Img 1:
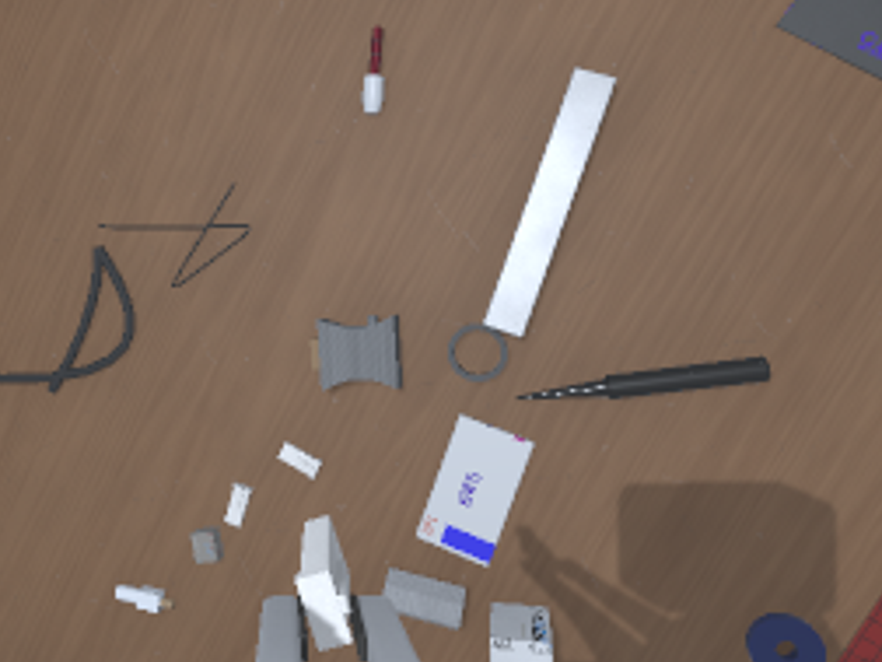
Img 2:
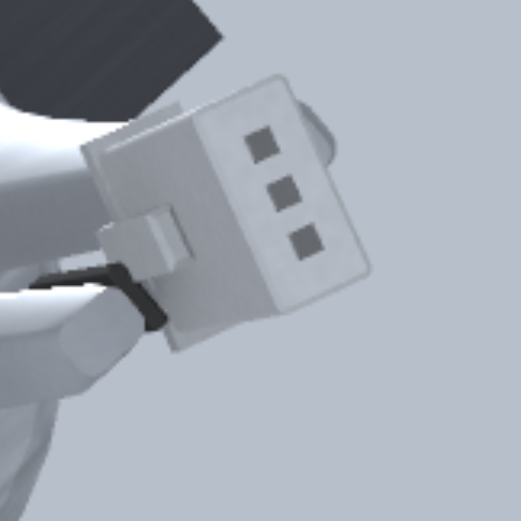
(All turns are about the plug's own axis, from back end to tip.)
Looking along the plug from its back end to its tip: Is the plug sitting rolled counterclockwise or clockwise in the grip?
counterclockwise
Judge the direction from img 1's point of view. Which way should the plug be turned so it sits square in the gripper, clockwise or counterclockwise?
clockwise
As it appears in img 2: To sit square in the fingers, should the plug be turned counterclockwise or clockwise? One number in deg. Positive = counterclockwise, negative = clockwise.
17
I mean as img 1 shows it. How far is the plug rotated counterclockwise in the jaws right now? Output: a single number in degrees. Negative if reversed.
17
